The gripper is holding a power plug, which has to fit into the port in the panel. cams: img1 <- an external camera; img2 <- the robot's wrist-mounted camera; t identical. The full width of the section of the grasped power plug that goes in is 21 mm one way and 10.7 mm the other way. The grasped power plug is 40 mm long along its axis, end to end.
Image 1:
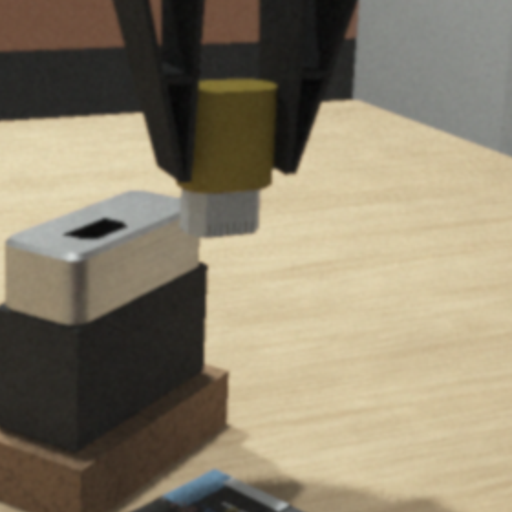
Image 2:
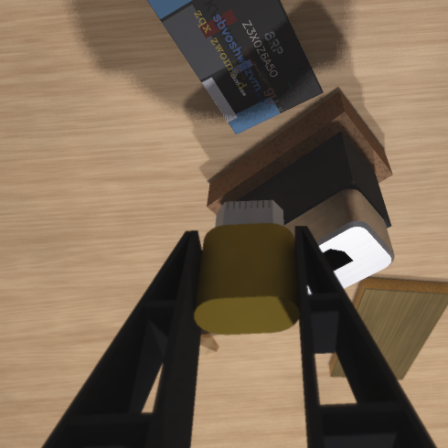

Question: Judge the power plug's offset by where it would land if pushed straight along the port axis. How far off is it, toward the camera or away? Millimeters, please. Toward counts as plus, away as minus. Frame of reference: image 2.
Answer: +35 mm
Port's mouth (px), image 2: x=321, y=265
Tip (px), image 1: x=222, y=231

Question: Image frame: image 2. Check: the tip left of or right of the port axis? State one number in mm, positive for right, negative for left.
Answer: -24
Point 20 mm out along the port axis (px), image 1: x=99, y=163
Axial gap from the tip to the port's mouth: 8 mm
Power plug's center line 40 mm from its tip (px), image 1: x=228, y=86
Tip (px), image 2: x=250, y=213
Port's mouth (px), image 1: x=98, y=229
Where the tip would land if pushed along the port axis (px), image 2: x=250, y=198
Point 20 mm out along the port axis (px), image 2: x=327, y=307
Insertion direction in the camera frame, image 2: [-0.03, -0.69, 0.73]
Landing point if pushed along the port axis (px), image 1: x=221, y=258

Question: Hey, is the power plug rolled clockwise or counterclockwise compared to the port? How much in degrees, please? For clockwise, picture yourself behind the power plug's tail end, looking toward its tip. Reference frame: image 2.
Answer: Clockwise, 36.5°

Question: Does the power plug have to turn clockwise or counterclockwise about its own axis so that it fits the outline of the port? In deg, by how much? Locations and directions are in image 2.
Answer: Counterclockwise, 36.5°

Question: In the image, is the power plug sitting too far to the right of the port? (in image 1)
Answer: Yes

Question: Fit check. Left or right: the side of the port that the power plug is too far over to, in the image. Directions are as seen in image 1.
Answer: Right
